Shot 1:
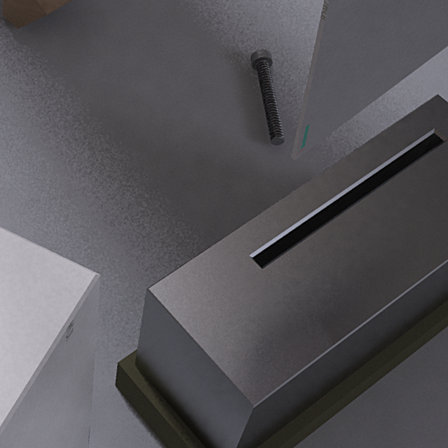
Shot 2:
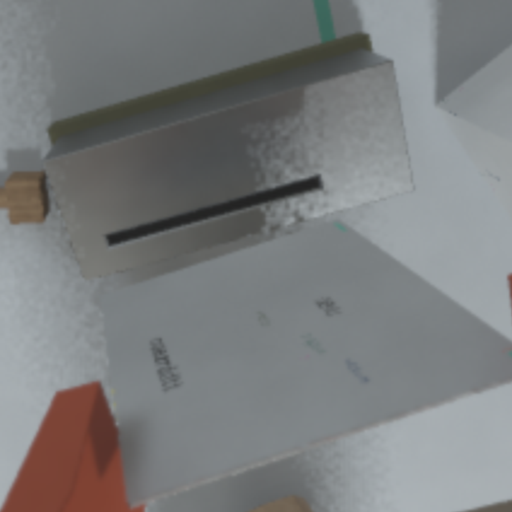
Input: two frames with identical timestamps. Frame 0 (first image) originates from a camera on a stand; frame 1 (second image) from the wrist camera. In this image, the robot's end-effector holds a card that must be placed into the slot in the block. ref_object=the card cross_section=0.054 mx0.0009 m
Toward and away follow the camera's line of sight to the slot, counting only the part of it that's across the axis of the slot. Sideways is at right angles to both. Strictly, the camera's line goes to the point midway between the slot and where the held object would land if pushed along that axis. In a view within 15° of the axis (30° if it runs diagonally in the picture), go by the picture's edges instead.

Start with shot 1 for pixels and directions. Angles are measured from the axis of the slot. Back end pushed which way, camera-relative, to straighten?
Away from the camera.

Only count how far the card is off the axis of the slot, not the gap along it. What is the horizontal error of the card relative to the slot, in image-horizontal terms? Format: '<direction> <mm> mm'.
left 1 mm

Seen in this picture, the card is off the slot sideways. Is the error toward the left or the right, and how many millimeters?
Toward the left, 1 mm

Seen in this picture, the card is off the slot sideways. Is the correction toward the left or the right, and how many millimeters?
Toward the right, 1 mm

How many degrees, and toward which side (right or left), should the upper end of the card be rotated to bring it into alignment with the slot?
3° to the right
